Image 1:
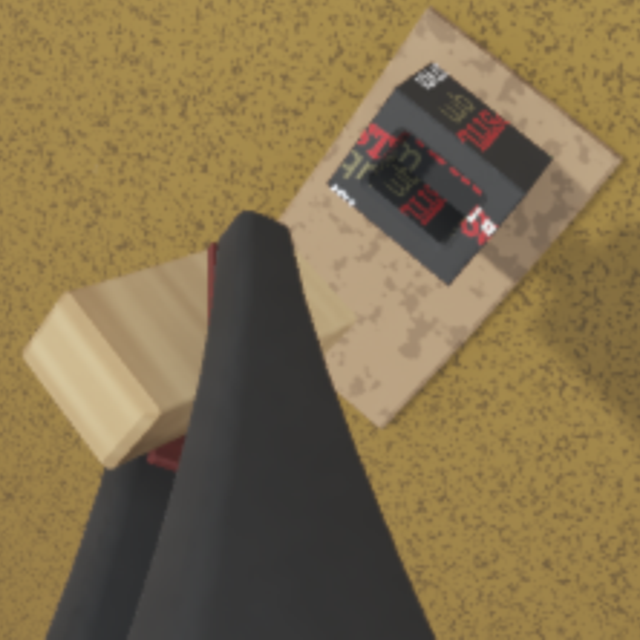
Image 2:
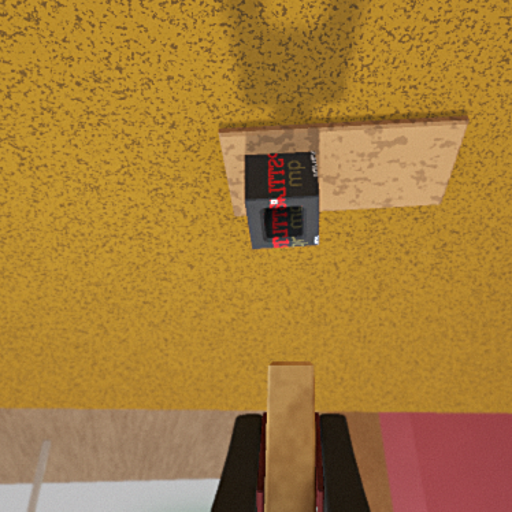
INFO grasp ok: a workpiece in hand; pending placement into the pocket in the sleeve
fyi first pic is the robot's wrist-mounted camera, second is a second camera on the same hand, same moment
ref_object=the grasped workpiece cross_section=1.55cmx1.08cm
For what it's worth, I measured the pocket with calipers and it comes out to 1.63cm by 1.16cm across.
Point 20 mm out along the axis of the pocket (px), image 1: x=371, y=238
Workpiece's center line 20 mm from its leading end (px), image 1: x=193, y=340
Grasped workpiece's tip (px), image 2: x=291, y=366
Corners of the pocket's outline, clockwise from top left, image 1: x=401, y=130, x=483, y=197, x=441, y=248, x=362, y=183
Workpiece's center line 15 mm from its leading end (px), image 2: x=290, y=433
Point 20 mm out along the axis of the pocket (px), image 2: x=286, y=285
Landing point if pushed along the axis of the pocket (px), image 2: x=284, y=226
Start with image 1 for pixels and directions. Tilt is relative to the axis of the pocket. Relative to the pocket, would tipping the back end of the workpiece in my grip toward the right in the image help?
Yes
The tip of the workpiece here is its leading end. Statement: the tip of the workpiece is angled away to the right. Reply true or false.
true
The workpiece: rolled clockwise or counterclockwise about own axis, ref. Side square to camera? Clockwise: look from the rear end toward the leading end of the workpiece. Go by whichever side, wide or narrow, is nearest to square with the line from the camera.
Counterclockwise
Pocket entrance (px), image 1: x=422, y=190
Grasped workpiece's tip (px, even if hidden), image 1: x=295, y=298
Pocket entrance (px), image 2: x=283, y=224
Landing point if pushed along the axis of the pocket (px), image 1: x=417, y=186
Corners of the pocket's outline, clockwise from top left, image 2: x=262, y=209, x=303, y=207, x=303, y=238, x=266, y=240
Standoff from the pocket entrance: 42 mm
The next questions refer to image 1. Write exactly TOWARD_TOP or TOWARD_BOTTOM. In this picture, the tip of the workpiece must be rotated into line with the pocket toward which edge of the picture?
TOWARD_TOP
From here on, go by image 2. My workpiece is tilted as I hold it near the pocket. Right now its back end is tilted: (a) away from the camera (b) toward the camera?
a
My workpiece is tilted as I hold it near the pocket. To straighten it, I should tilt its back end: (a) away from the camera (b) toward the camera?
b
